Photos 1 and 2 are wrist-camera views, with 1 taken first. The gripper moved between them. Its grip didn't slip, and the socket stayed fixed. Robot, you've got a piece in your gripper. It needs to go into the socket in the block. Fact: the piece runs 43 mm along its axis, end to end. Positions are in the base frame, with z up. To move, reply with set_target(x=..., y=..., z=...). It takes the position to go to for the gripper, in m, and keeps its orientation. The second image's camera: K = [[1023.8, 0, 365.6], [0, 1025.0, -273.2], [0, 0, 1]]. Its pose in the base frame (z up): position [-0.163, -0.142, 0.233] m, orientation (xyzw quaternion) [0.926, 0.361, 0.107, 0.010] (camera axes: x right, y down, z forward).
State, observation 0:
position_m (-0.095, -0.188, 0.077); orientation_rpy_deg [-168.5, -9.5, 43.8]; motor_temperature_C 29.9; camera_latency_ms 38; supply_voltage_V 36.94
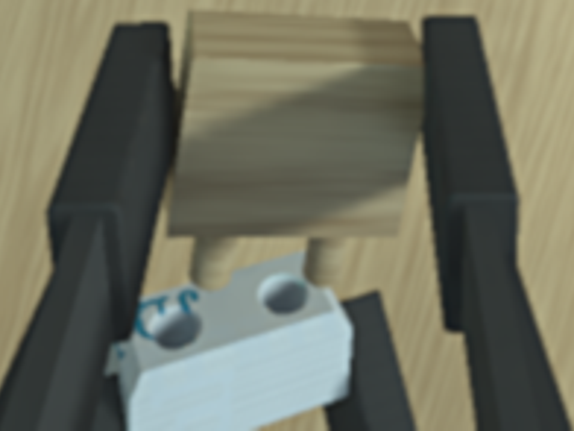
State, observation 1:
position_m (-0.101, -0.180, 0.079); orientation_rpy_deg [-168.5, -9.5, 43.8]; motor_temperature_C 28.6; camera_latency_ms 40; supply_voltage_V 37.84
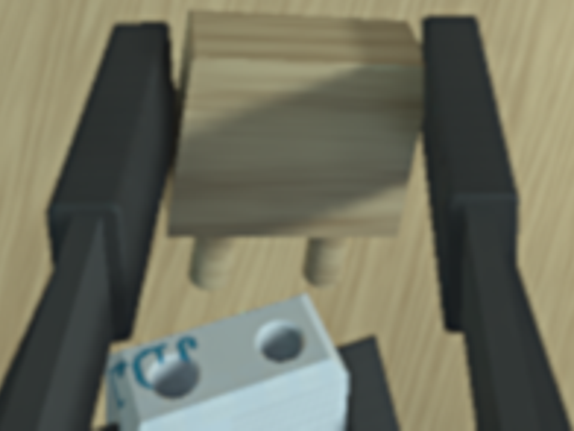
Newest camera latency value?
40 ms
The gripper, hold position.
set_target(x=-0.101, y=-0.180, z=0.079)
